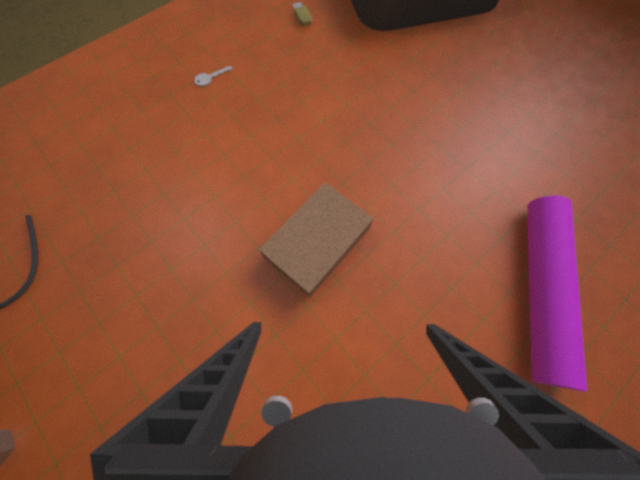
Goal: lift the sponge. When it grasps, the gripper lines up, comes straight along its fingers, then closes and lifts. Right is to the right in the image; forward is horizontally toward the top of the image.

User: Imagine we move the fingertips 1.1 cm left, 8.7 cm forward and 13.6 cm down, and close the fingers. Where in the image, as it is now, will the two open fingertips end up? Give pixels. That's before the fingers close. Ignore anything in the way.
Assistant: (281, 242) and (355, 242)

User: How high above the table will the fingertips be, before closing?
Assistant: 2.2 cm

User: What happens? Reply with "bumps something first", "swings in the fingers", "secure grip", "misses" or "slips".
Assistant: bumps something first

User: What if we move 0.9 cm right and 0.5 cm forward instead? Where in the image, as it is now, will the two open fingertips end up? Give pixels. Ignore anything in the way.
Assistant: (282, 315) and (445, 317)

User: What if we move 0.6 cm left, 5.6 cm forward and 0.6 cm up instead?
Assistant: (254, 200) and (403, 201)

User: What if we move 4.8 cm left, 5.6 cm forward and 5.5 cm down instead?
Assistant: (208, 245) and (313, 246)

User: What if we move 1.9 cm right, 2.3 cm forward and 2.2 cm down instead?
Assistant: (309, 283) and (444, 284)

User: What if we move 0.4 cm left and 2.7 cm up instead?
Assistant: (235, 320) and (441, 322)

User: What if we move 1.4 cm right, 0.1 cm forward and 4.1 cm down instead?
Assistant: (300, 331) and (427, 333)

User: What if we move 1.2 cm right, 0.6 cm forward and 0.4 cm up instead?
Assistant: (288, 310) and (455, 312)
